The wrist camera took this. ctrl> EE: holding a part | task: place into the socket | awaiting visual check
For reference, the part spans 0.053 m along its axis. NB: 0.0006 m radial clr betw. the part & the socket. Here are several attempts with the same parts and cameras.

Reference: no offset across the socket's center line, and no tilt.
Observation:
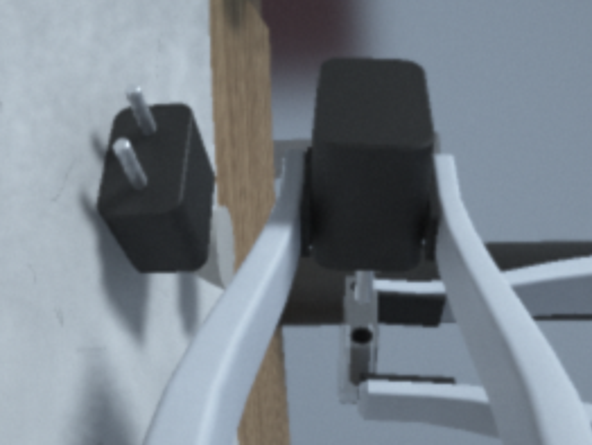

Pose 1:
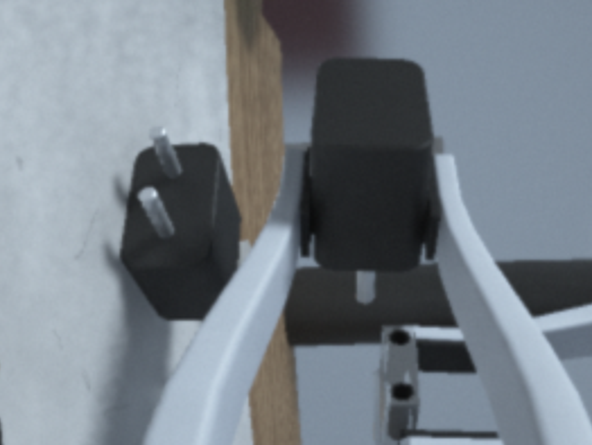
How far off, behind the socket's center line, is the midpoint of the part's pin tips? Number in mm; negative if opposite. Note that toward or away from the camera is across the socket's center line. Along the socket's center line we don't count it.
15
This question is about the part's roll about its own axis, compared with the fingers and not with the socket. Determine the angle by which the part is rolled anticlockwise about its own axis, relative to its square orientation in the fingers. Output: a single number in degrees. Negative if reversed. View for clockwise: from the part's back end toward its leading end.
0
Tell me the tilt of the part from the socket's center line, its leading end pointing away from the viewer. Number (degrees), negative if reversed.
1
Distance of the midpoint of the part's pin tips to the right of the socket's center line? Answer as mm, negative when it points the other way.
-11
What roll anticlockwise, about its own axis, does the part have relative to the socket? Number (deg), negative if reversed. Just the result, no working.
0
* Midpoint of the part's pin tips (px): (364, 273)
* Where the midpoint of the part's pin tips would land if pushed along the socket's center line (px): (362, 318)

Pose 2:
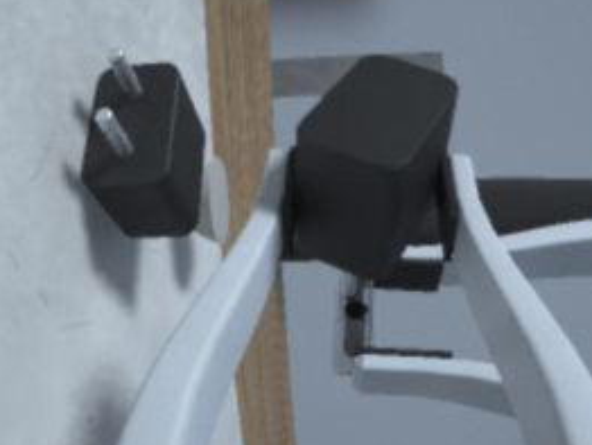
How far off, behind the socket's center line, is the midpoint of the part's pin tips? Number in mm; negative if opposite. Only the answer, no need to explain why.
3
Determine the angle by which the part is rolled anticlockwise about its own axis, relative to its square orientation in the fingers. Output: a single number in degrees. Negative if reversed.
-25
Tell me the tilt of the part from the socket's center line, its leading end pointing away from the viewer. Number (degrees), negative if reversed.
-1
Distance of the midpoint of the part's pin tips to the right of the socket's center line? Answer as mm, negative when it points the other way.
2
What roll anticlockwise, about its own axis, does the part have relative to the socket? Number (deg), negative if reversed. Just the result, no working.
-25
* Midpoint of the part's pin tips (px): (363, 266)
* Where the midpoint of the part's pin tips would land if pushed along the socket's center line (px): (363, 273)
